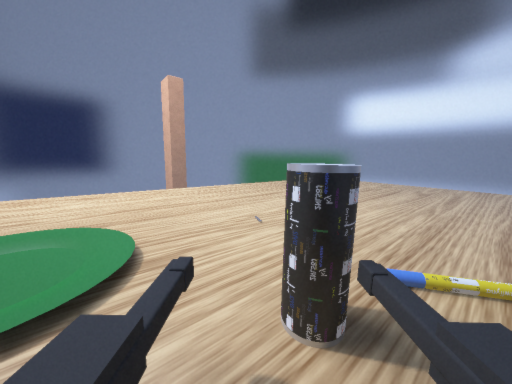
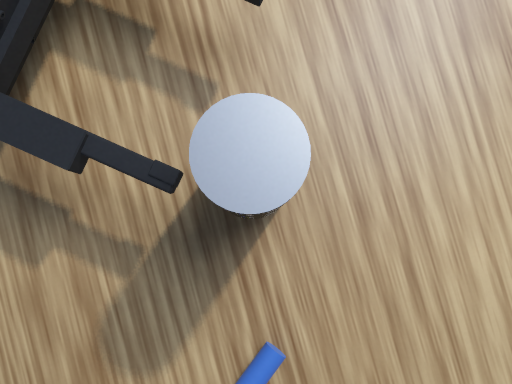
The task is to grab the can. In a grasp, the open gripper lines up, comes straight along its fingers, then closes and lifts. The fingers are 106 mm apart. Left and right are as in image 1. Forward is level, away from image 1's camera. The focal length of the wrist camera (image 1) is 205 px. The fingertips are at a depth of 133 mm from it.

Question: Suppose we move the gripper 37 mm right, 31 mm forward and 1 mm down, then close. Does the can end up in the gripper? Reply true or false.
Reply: true
